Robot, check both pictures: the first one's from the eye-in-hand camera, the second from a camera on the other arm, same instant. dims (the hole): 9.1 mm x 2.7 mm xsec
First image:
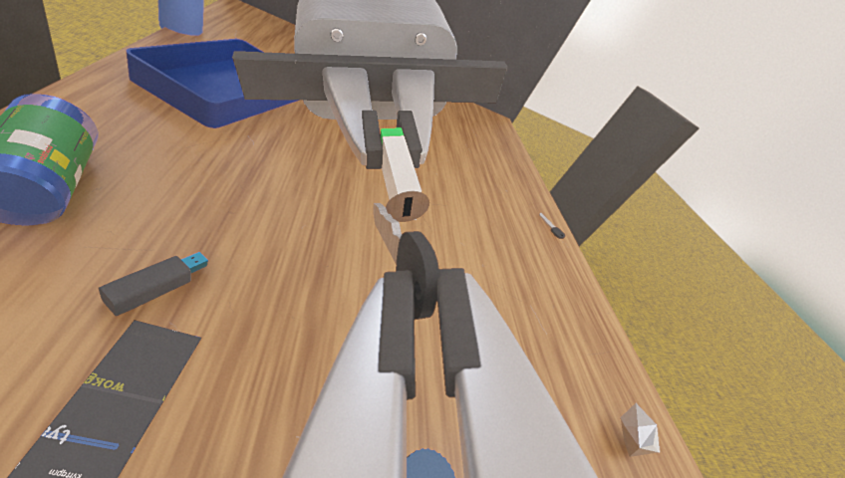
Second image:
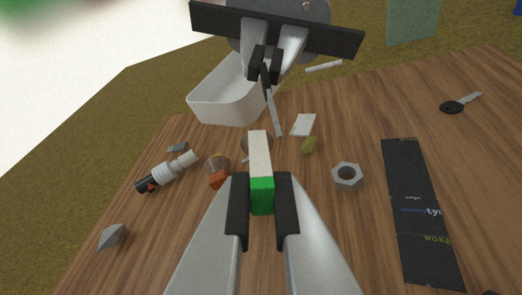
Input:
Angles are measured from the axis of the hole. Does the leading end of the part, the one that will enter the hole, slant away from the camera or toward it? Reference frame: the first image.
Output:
away
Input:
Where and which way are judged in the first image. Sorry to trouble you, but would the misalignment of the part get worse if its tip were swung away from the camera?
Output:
Yes
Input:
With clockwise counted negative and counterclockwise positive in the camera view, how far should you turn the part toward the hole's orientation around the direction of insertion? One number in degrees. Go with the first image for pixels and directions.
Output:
+7.4°
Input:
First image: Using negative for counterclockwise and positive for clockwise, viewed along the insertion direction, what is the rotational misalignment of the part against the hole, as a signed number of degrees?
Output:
+7.4°
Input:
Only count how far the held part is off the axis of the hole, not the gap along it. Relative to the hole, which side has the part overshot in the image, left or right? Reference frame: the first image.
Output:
Left
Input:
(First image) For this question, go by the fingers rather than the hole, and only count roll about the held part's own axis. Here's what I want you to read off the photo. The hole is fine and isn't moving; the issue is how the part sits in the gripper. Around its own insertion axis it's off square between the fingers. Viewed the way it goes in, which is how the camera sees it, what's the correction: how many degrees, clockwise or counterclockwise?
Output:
11.4 degrees counterclockwise
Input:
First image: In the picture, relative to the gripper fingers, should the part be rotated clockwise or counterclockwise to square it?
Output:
It should be rotated counterclockwise.
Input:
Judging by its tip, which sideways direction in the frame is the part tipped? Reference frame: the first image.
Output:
Left
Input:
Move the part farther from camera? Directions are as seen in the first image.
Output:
Yes
